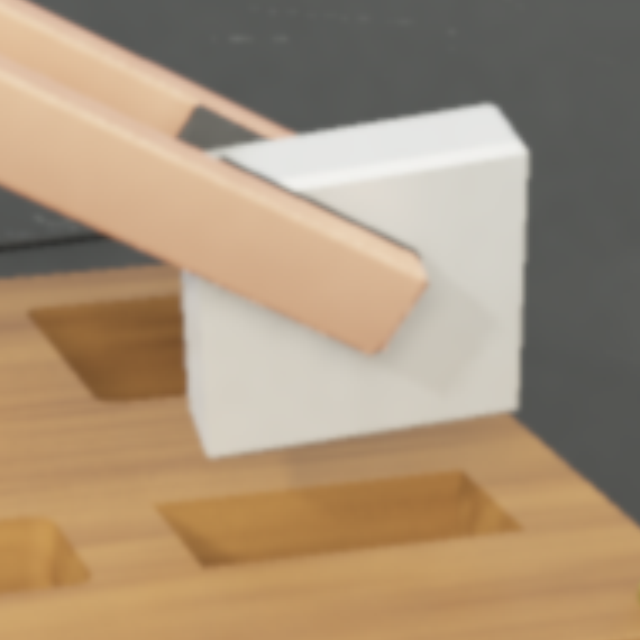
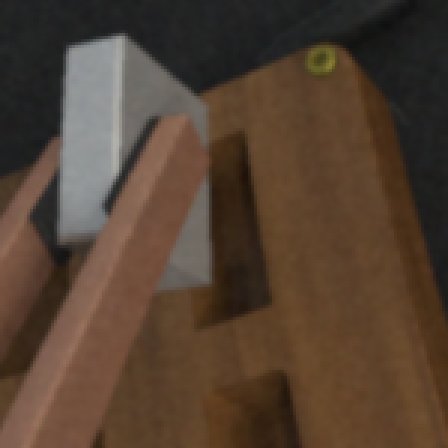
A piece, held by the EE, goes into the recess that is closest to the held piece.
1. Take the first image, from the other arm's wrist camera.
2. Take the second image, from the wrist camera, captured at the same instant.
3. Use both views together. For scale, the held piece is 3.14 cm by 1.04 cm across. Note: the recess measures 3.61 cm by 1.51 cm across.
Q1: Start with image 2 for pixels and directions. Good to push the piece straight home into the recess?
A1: Not yet. Tilt the piece's tail end 3 degrees toward the top of the picture and 9 degrees away from the viewer, pivoting on its leading end. Turn it 11 degrees anticlockwise, as seen from its tail end. Then guide it straight in.
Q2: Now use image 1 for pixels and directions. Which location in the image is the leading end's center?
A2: (350, 414)
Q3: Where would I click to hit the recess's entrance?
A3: (337, 517)
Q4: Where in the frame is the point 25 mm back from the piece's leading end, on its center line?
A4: (348, 189)
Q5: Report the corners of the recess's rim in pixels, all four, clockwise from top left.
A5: (152, 504), (461, 469), (526, 530), (202, 568)
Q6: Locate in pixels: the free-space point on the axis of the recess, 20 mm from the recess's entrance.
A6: (360, 339)
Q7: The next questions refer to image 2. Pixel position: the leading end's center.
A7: (182, 198)
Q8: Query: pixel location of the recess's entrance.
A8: (220, 227)
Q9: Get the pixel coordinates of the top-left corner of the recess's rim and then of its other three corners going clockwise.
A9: (175, 157), (244, 128), (272, 304), (195, 332)
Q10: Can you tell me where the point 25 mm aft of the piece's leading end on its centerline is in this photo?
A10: (102, 144)
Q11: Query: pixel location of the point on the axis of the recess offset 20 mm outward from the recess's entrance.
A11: (154, 175)
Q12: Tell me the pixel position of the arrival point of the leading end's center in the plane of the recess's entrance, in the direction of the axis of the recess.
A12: (220, 227)
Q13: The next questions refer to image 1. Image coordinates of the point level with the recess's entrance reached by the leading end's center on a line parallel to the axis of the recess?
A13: (336, 517)
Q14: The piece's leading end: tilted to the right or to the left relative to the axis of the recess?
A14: right
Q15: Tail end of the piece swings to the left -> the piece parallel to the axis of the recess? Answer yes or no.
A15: no
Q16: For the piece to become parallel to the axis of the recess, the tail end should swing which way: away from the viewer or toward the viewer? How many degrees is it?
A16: away, 7 degrees
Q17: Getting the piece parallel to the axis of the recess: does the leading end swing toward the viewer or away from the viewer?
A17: toward
